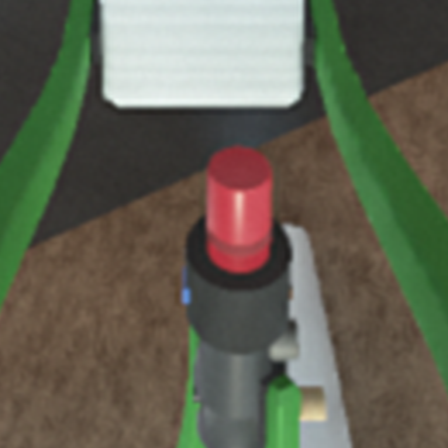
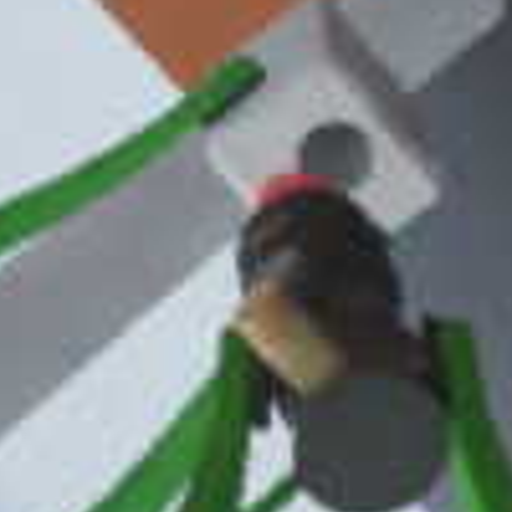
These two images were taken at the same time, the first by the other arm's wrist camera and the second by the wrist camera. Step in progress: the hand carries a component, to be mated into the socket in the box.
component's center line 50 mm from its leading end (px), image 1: (236, 360)
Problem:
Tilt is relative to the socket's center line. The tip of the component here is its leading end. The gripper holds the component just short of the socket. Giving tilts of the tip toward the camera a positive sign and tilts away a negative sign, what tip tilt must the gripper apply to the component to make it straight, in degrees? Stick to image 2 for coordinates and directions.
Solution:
+4°
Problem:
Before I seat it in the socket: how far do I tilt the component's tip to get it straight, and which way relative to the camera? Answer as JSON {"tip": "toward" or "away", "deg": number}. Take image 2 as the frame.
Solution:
{"tip": "toward", "deg": 4}
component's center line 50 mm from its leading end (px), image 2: (343, 361)
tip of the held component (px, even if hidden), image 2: (291, 205)
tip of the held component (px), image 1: (239, 168)
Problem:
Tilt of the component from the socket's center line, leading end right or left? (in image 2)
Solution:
left
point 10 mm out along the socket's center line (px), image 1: (208, 106)
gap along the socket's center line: 19 mm
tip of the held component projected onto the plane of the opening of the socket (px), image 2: (287, 156)
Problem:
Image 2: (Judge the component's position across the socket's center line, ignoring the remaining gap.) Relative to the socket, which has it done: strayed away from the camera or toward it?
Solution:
toward
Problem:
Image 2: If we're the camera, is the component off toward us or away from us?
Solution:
toward us
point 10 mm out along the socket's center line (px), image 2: (341, 183)
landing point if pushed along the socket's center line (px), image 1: (241, 76)
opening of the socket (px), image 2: (336, 158)
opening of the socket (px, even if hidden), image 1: (208, 59)
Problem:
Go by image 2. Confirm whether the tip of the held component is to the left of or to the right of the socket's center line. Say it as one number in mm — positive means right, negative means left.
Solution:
-8
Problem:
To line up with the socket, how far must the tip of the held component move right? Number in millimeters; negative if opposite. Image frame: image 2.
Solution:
8
